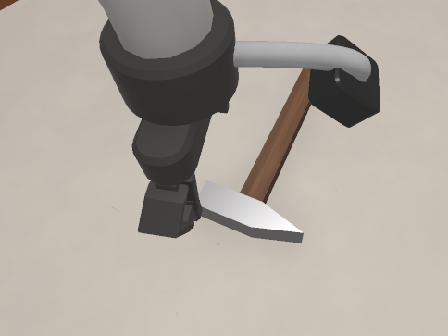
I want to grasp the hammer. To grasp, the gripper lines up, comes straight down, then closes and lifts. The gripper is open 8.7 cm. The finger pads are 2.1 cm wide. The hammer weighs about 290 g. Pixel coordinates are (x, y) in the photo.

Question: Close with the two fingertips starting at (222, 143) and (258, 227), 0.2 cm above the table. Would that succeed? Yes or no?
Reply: No
